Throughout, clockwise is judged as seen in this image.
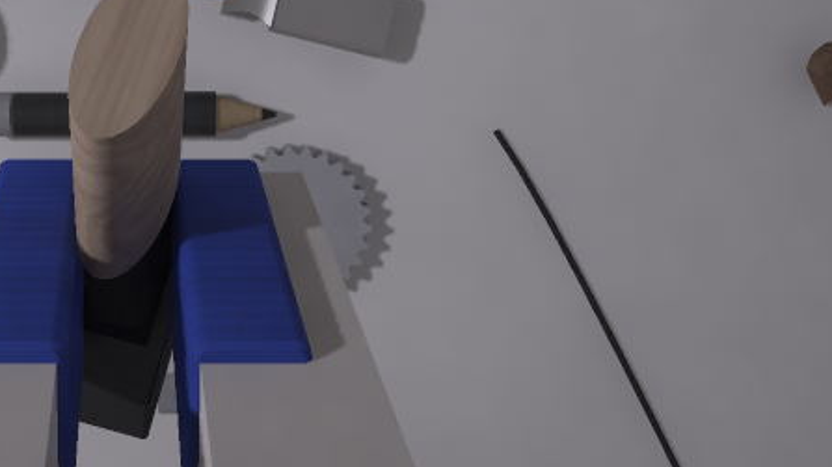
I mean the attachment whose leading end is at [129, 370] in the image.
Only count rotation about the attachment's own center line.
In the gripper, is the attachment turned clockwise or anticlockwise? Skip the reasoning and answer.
Clockwise
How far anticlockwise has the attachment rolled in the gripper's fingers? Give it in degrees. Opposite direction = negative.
-16
